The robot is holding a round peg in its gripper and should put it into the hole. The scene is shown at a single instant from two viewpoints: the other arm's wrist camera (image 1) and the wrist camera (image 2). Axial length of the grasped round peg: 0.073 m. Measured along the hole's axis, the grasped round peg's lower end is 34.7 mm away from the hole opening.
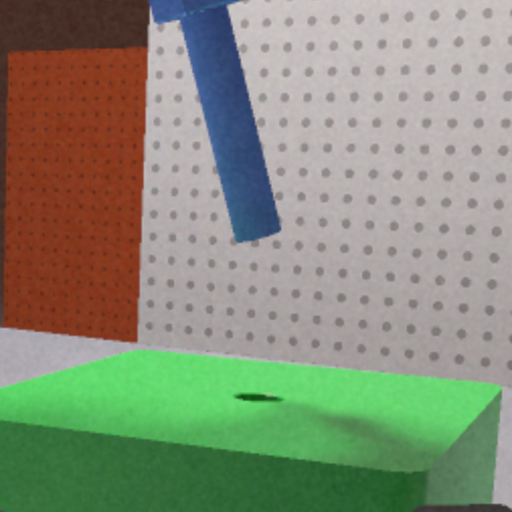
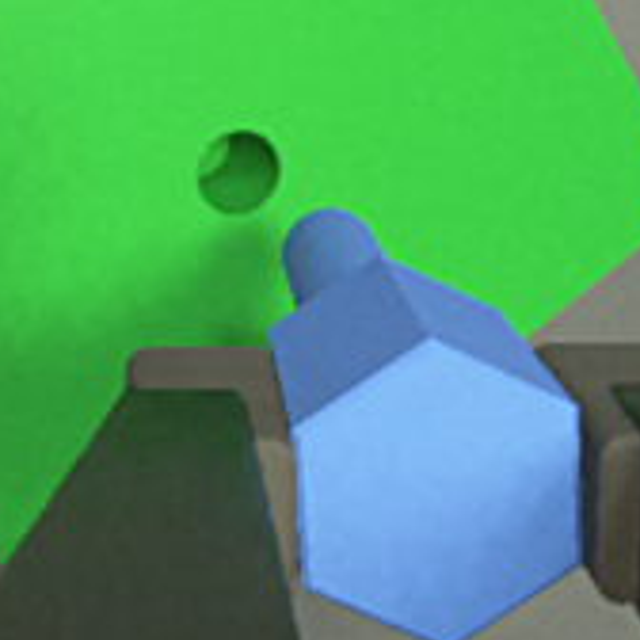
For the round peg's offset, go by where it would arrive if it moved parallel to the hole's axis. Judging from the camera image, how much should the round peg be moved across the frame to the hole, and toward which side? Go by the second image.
2.4 mm toward the right

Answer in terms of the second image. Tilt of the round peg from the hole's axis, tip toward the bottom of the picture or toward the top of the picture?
down

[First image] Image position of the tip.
(258, 235)

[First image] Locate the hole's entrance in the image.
(259, 397)

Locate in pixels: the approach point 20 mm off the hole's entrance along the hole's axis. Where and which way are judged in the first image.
(264, 305)

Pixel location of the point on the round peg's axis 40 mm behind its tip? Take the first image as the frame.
(211, 45)

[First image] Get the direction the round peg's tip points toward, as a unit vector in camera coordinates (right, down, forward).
[0.27, 0.94, 0.23]

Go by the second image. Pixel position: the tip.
(328, 254)

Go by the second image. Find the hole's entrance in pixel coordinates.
(240, 174)

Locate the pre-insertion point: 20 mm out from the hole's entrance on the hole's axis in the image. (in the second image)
(298, 216)

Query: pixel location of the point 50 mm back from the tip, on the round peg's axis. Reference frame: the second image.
(391, 393)

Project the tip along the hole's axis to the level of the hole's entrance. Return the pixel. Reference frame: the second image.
(221, 175)

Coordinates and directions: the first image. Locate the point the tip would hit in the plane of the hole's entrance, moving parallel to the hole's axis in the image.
(249, 397)

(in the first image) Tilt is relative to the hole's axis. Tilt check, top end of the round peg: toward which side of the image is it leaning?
Left

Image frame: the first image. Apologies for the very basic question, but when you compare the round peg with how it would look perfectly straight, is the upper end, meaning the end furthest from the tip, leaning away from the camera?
No
